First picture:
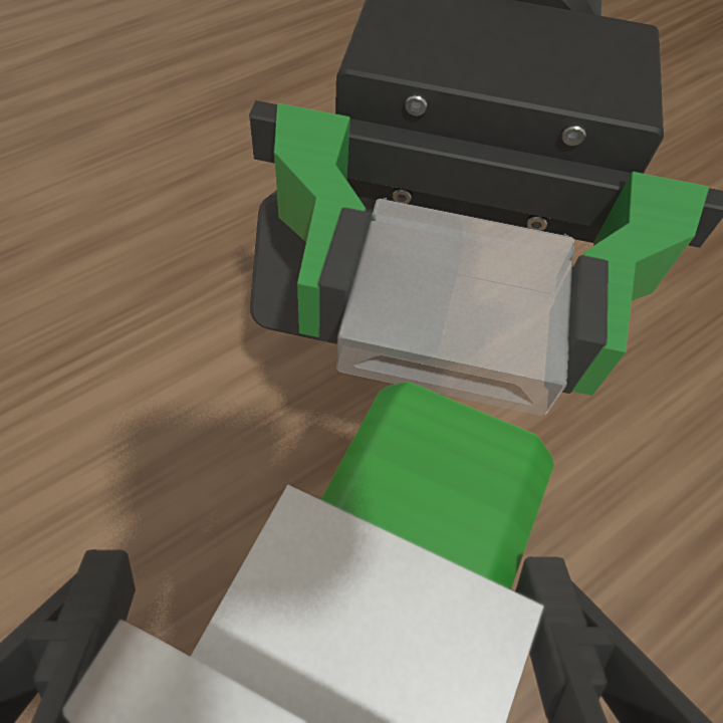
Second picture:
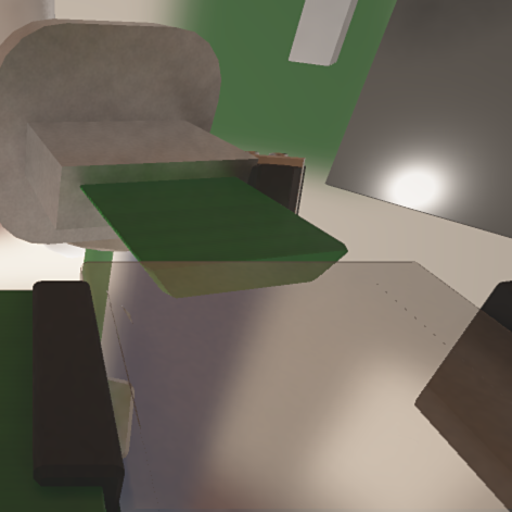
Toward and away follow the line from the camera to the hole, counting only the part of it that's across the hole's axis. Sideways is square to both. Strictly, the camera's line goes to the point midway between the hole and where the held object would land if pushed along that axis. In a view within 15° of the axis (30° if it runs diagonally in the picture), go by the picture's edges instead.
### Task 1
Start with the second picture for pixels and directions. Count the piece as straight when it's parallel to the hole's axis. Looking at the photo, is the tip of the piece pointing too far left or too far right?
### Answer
It's pointing too far right.
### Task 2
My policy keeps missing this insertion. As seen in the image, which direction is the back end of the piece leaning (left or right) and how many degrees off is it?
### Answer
Left, 11 degrees
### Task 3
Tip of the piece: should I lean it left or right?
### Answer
Left.
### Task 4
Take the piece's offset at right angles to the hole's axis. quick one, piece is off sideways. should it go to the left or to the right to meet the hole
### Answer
to the left
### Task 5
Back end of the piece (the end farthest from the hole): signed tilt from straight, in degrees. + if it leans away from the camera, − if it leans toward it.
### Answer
-9°
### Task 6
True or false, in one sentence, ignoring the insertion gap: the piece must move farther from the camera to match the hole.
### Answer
False, it must not move farther from the camera.
